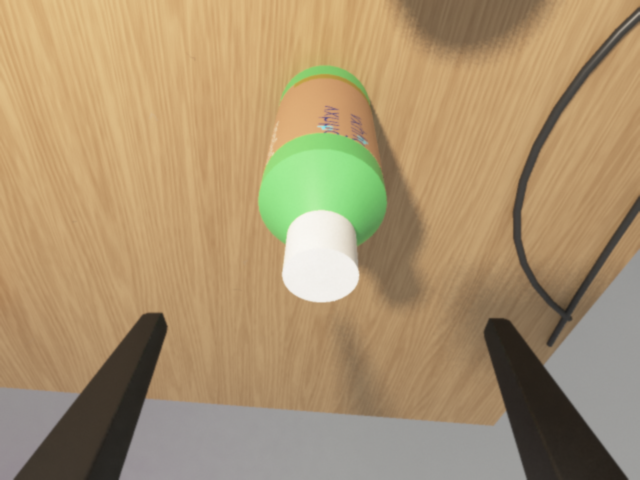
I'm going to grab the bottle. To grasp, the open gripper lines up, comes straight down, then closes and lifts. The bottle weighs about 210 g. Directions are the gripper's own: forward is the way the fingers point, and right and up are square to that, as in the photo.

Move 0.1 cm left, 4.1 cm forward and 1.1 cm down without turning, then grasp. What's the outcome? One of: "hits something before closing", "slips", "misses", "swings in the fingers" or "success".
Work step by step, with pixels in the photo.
Open fingertips: [200, 254] and [445, 257]
Their height above the table: 13.4 cm
Way in: clear.
The fingers overlap it by 1.1 cm from their tips.
Width at the pads: 2.7 cm
Once gripped, the pads press on it head-on.
Weight: about 210 g
Center of mass: [323, 160], 0.1 cm horizontally from the middle of where it's gripped
The pads can hold that.
Answer: success
